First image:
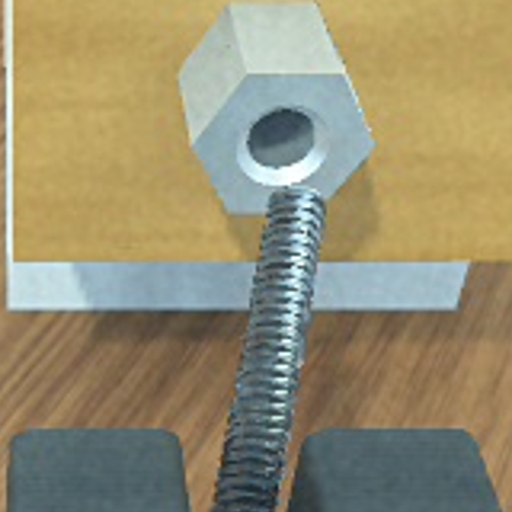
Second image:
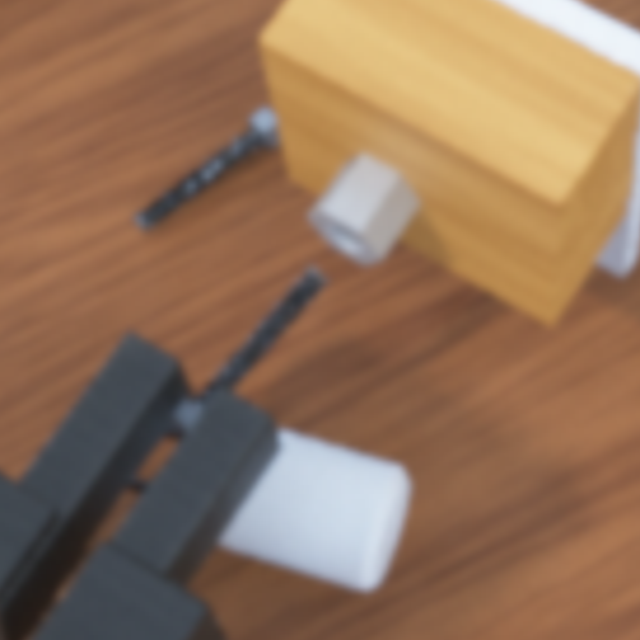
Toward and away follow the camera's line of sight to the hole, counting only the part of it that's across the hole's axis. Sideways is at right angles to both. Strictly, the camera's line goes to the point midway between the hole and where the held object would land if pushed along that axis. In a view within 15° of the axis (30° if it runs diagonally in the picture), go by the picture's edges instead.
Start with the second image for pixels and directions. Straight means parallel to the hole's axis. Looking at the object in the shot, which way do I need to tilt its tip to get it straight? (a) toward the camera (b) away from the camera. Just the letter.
b
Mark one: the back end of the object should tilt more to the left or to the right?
right
